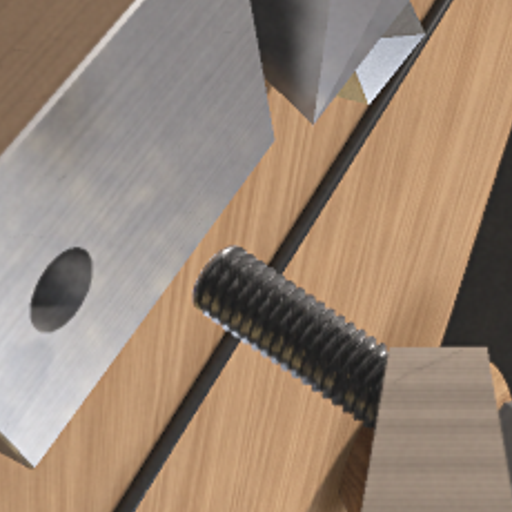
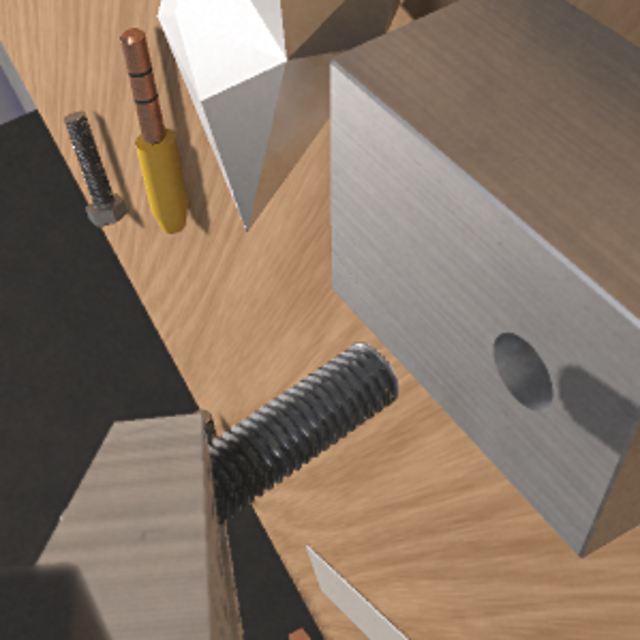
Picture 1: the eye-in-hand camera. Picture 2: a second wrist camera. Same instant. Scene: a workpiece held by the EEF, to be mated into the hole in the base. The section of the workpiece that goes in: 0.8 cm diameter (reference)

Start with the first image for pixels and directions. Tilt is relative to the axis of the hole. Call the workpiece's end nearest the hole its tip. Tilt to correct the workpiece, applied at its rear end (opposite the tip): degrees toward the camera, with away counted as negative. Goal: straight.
-2°
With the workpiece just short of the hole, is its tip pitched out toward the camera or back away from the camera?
Back away from the camera
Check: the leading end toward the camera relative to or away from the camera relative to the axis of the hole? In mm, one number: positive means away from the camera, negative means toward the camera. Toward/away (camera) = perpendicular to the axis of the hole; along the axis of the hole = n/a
3.0
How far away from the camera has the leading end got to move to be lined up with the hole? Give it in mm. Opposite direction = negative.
-3.0
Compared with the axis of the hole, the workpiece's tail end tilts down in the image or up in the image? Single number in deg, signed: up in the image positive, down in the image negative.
-8
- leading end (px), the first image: (216, 276)
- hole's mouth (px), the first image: (62, 290)
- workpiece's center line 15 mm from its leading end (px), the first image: (333, 356)
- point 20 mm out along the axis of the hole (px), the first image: (231, 376)
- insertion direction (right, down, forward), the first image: [-0.89, -0.44, 0.16]
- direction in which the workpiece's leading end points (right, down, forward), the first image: [-0.81, -0.55, 0.20]
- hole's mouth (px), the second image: (522, 372)
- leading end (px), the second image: (376, 371)
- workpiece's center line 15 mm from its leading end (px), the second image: (270, 444)
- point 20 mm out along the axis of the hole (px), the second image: (366, 456)
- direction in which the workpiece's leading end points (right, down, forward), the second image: [0.80, -0.53, 0.27]
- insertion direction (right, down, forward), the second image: [0.87, -0.45, 0.18]
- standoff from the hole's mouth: 12.7 mm
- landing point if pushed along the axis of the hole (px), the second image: (470, 321)
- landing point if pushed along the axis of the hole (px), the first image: (112, 226)
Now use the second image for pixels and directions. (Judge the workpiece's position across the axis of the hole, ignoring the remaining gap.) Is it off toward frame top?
Yes
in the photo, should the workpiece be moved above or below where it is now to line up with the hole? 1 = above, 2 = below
2
